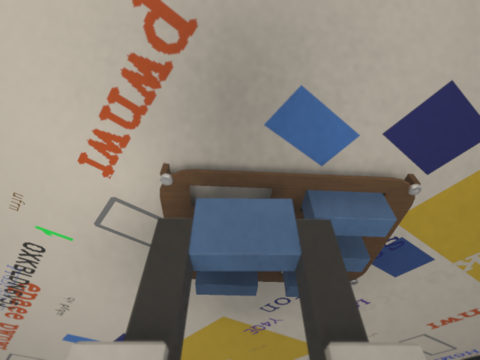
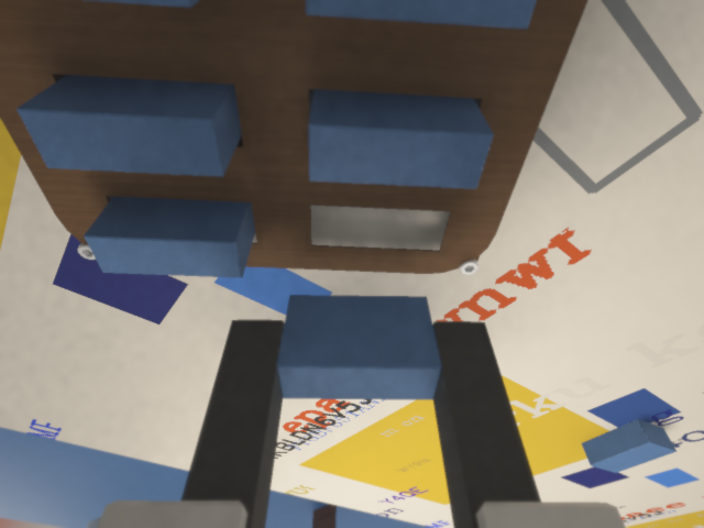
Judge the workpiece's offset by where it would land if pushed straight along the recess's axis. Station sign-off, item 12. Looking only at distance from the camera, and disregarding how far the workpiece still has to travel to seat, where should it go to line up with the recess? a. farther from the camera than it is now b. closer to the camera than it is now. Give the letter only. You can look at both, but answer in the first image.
a
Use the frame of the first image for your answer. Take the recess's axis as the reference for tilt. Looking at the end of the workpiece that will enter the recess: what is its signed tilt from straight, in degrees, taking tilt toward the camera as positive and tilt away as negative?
5.1°
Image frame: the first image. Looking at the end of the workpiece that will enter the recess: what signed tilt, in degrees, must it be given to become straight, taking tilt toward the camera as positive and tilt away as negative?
-5.1°
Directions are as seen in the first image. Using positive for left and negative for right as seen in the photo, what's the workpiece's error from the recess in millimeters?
-6 mm
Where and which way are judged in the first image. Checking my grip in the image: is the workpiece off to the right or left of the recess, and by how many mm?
Right, 6 mm
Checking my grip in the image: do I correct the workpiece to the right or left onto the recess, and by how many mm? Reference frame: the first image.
Left, 6 mm
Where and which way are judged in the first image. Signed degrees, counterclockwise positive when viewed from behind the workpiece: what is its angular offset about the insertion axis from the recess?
+2.4
